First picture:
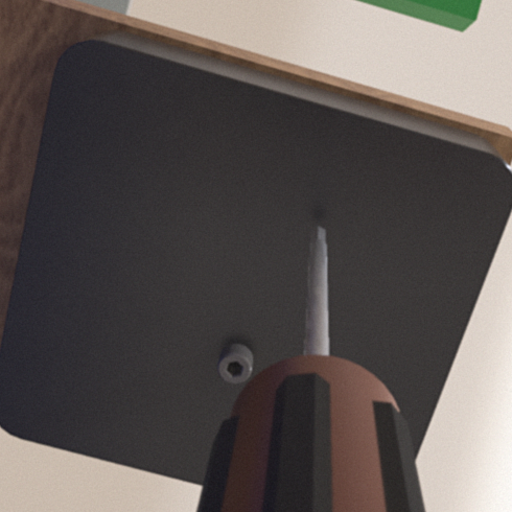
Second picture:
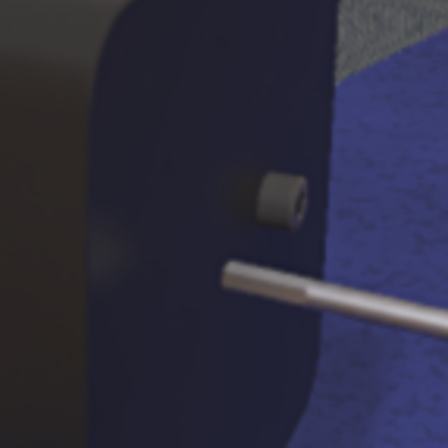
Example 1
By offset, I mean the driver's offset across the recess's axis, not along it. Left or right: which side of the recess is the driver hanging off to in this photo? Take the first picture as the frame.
right
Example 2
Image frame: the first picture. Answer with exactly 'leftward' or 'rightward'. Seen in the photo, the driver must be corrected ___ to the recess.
leftward
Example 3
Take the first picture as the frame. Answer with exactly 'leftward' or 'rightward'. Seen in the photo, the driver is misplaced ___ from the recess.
rightward
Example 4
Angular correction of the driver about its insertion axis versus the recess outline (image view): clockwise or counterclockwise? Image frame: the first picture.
clockwise
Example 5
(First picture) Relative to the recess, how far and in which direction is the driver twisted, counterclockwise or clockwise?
It's twisted 16° counterclockwise.
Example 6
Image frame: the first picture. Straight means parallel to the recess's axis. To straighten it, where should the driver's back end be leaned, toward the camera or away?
It should be leaned away from the camera.
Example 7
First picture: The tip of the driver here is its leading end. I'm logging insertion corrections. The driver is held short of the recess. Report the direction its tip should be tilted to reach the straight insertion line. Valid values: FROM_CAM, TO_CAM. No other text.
TO_CAM
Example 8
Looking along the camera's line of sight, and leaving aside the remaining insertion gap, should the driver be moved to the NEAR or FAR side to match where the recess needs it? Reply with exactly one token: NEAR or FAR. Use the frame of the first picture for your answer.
FAR
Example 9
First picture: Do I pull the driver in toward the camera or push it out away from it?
Push it out away from the camera, 32.4 mm.
